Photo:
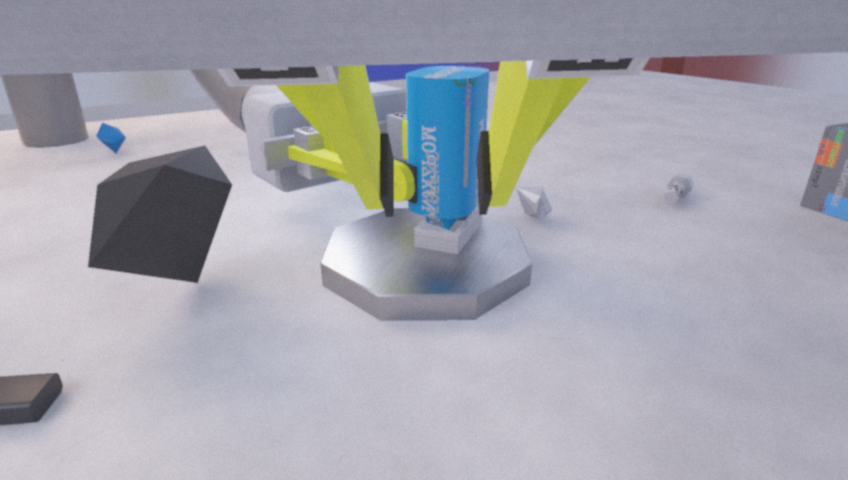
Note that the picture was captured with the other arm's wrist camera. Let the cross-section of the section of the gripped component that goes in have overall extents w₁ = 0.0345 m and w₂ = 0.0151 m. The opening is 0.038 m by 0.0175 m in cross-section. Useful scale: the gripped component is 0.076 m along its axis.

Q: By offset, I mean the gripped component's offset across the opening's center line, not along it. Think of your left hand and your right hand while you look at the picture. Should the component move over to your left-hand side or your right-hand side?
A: It should move over to the right-hand side.
